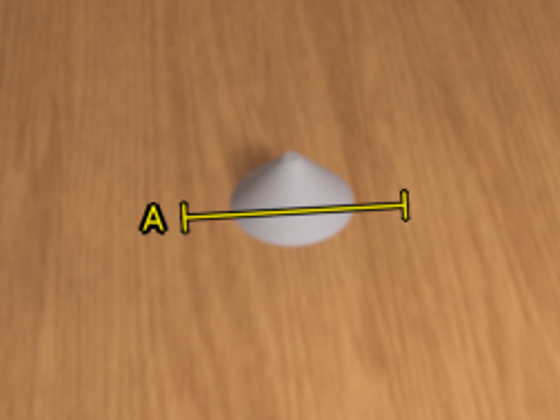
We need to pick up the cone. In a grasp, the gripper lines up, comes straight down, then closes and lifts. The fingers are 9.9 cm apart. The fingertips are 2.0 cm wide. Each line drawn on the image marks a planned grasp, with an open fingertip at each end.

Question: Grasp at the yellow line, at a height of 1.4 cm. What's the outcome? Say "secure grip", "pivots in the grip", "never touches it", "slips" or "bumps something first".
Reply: slips
